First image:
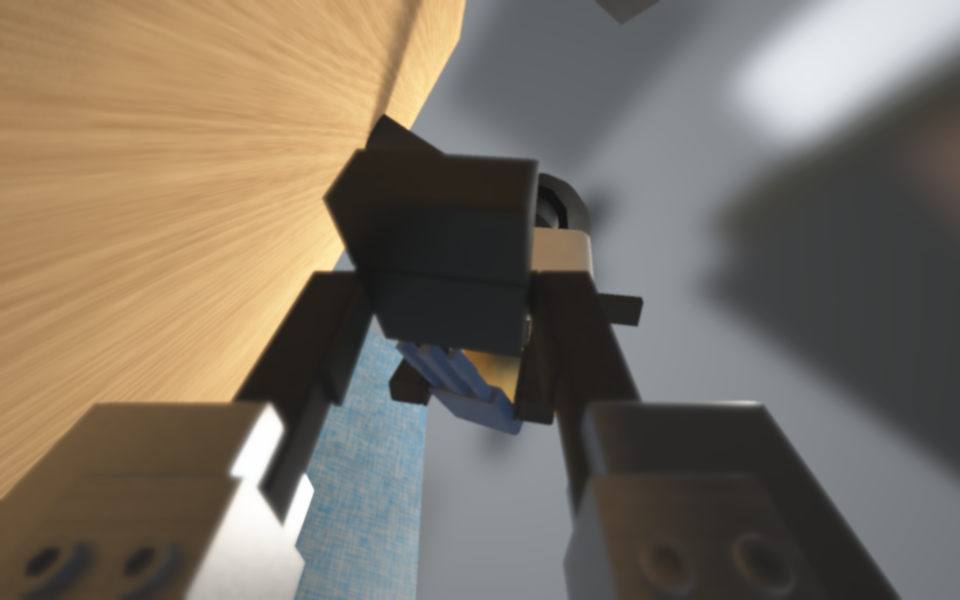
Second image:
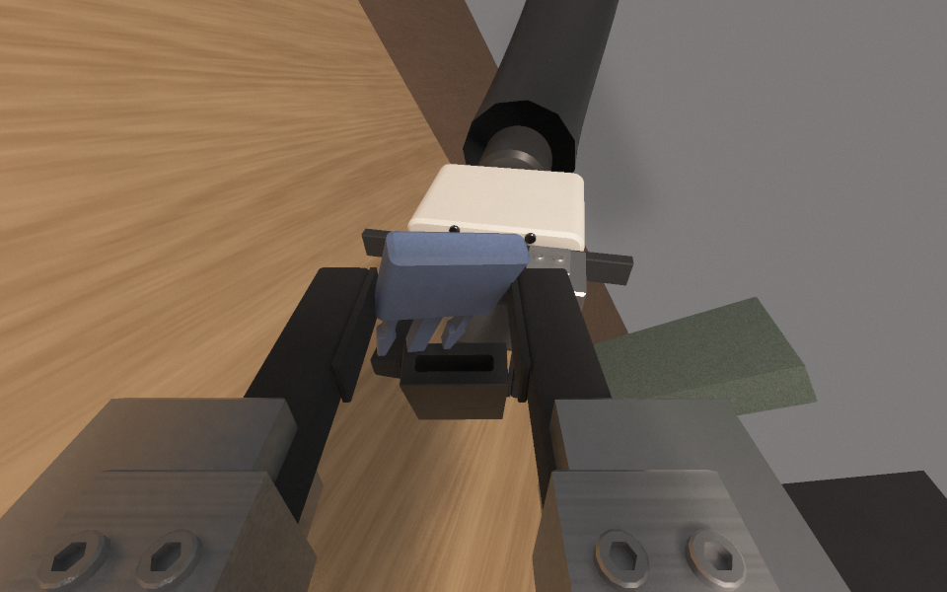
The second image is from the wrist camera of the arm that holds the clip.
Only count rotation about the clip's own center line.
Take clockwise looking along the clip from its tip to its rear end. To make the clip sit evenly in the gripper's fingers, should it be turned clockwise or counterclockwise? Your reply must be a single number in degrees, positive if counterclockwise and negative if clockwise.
13
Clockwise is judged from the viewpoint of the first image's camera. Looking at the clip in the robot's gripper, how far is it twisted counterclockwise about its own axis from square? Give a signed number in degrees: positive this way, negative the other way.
-13
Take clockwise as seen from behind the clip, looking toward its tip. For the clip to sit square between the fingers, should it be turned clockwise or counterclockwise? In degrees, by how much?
Clockwise, 13°
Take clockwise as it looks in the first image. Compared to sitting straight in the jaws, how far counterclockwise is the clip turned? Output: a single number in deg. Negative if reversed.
-13
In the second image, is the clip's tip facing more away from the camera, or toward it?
Away
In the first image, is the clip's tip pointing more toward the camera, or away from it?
Toward
